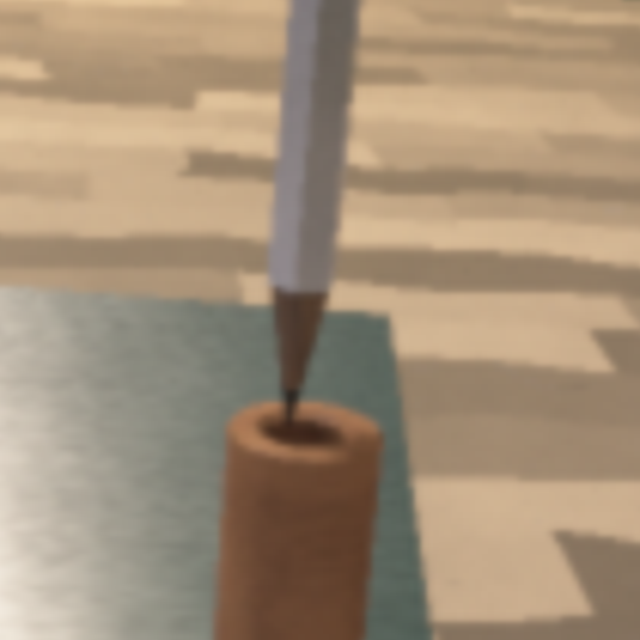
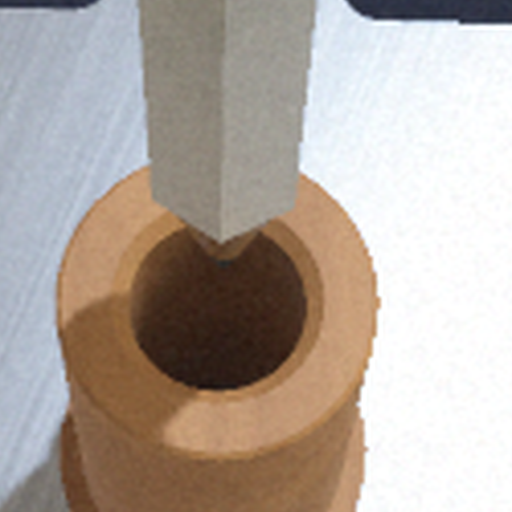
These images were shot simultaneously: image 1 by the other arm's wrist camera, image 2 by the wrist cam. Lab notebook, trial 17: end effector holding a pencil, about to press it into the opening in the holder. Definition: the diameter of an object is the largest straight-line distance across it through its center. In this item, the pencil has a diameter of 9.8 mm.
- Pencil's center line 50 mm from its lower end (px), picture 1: [320, 60]
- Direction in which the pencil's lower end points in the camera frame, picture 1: [-0.10, 0.92, 0.37]
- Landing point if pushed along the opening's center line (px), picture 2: [223, 265]
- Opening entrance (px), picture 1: [305, 428]
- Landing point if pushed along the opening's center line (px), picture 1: [288, 429]
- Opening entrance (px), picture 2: [217, 300]
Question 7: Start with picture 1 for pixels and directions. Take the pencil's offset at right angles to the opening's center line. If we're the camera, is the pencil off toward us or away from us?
toward us
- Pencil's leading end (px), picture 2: [223, 260]
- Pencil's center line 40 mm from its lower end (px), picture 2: [228, 42]
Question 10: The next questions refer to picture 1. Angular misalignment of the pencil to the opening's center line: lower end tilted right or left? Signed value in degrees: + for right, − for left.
-1
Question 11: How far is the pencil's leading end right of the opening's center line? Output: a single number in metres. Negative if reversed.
-0.0024
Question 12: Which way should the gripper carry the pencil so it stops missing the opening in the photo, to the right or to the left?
It should carry it to the right.
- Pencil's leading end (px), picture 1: [288, 420]
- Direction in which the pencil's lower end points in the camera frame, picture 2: [-0.05, 0.24, 0.97]
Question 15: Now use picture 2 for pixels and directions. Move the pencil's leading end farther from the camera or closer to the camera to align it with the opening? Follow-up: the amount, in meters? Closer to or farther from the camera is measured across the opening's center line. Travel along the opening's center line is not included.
Closer, 0.0025 m
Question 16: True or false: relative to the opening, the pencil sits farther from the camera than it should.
True
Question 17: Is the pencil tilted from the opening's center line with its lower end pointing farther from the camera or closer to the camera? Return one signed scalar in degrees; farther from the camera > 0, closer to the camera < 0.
1
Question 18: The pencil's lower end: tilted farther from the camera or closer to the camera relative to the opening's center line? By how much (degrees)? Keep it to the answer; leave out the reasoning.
Farther, 1°
